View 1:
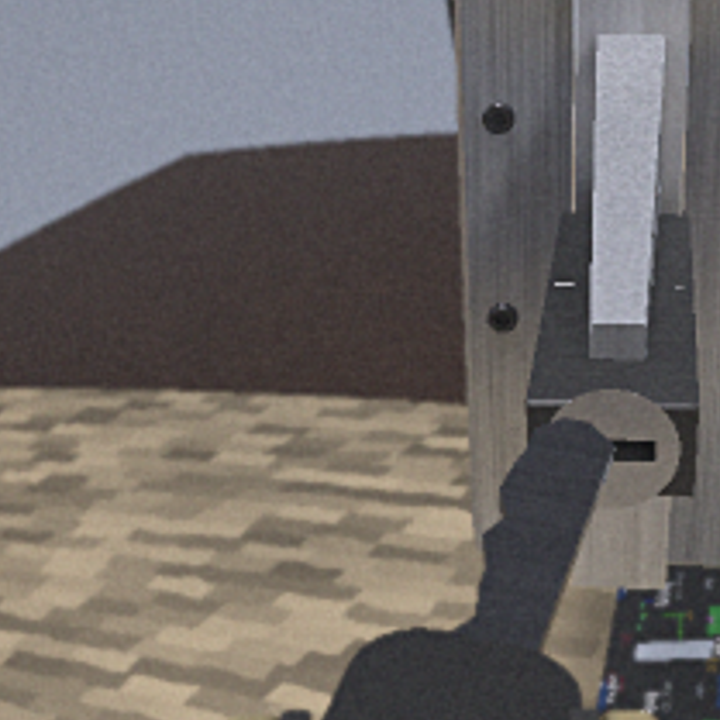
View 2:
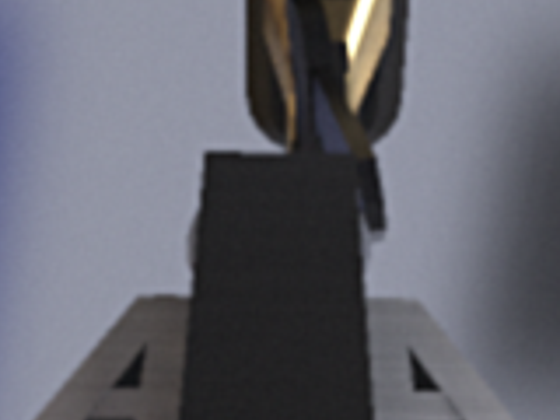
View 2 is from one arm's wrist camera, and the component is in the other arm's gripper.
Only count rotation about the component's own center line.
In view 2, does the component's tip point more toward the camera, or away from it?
Toward
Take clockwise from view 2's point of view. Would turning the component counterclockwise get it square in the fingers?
No
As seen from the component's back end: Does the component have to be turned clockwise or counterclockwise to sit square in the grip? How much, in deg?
Counterclockwise, 4.7°
